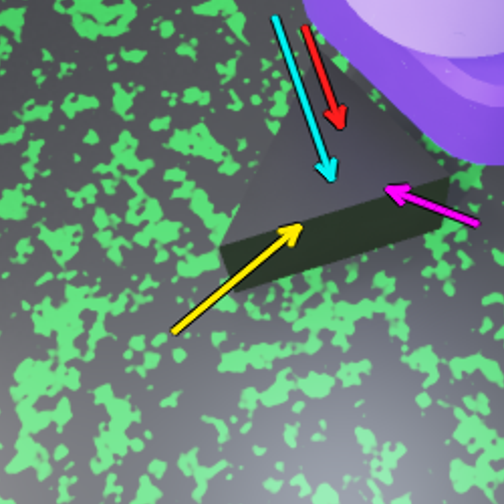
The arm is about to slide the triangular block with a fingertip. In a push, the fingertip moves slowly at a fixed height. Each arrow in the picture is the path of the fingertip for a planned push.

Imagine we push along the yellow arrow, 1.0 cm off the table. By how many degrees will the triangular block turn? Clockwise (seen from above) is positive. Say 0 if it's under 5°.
0
